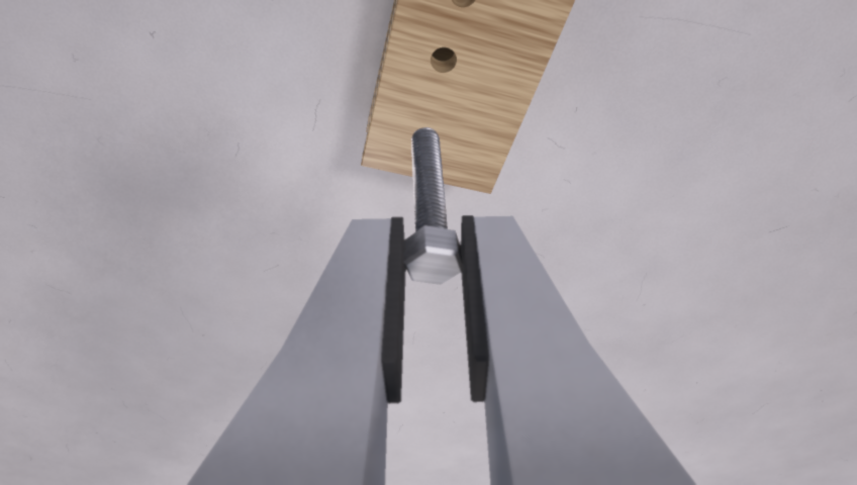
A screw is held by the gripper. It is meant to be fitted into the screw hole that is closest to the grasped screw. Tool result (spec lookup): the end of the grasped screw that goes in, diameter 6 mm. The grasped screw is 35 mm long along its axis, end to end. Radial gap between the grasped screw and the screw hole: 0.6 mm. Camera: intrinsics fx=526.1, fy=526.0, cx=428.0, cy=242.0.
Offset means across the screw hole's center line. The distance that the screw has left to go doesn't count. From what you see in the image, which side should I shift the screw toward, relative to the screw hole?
The right
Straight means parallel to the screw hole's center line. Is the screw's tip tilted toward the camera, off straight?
Yes.
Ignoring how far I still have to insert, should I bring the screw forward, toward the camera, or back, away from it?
I should bring it back.
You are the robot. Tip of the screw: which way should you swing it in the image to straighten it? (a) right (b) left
a
